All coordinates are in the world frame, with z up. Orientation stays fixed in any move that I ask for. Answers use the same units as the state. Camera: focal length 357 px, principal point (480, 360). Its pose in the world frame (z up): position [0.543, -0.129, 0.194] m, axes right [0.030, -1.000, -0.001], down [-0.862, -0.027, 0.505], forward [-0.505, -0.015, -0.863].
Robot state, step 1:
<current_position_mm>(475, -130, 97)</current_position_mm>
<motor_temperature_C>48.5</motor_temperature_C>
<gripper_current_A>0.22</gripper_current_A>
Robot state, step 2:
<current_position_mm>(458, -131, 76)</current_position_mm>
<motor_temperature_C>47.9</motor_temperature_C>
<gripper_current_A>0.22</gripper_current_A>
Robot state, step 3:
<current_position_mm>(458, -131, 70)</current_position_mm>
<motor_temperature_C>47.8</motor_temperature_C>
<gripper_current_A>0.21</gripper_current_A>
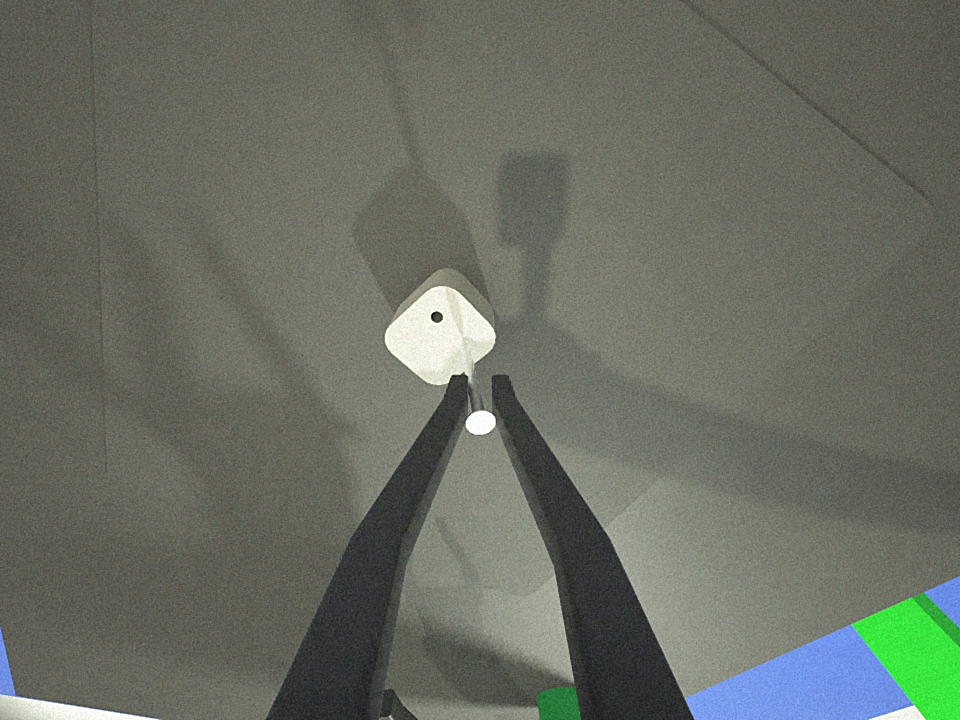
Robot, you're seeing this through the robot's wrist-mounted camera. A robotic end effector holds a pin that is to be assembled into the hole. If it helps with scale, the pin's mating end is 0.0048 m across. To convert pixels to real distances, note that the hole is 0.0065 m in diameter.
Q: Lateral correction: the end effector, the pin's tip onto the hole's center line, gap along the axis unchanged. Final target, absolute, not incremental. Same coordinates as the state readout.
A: (470, -118, 70)
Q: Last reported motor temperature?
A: 47.8 C
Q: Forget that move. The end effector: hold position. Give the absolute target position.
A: (458, -131, 70)
